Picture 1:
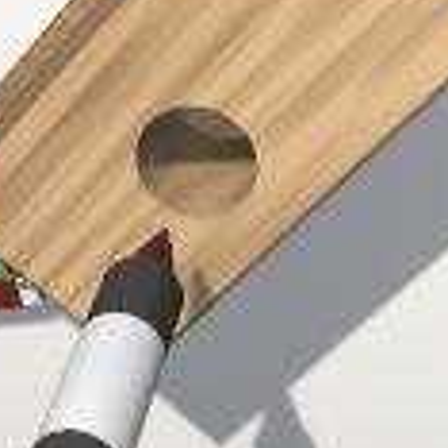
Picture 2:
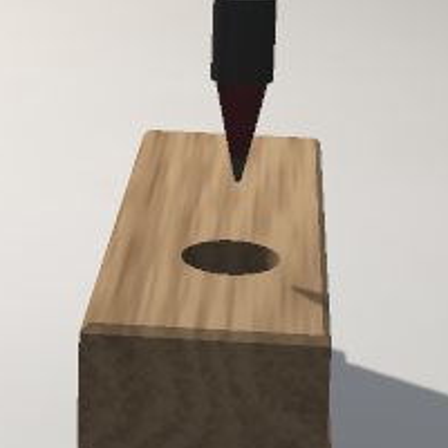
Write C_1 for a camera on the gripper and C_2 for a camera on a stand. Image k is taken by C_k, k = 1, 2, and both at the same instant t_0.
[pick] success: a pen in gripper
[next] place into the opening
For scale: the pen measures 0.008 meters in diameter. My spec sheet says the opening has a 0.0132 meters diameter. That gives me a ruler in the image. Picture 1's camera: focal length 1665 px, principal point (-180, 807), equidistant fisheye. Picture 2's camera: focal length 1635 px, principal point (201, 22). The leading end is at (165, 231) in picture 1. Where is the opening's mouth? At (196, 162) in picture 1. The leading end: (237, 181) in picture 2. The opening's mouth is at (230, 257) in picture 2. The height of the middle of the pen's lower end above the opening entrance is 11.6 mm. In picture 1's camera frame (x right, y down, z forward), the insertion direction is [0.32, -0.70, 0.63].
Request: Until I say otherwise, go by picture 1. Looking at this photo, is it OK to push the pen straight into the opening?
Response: Not yet. Shift the pen 3 mm towards the camera. Then slide it straight in.
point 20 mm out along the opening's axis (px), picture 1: (166, 245)
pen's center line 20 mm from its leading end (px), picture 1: (130, 326)
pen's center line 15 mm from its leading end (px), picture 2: (242, 69)
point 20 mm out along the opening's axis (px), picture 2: (236, 112)
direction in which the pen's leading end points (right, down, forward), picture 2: [-0.04, 0.98, 0.21]
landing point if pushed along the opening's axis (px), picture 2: (234, 265)
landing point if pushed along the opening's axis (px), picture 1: (182, 184)
